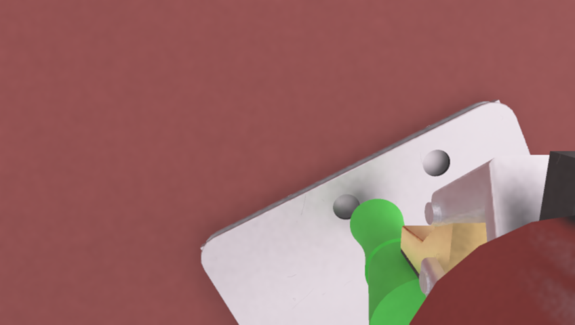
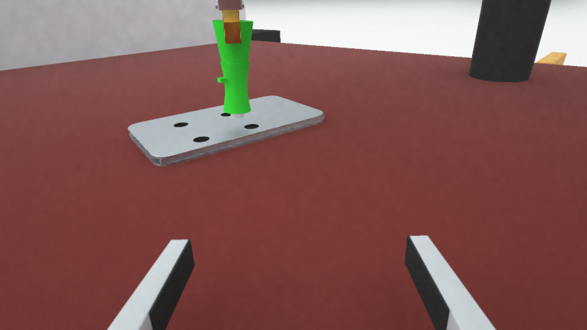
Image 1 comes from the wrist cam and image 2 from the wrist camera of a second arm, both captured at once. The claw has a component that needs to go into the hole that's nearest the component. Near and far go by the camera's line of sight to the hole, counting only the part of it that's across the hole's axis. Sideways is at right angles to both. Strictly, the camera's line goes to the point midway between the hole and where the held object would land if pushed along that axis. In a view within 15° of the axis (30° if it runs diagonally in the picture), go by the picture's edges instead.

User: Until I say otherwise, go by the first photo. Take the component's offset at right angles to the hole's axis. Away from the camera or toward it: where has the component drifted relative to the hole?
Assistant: Away from it

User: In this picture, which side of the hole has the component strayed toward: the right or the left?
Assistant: It has strayed toward the right.

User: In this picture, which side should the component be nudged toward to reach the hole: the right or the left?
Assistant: It should be nudged toward the left.

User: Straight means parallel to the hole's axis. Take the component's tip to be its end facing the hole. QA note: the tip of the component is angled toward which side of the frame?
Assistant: Right

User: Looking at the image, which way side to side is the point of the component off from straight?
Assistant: Right

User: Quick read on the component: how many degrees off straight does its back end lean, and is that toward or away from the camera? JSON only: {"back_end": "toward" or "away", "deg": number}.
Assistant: {"back_end": "toward", "deg": 2}

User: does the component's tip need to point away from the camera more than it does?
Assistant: no

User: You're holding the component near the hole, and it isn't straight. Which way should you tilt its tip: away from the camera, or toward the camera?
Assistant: toward
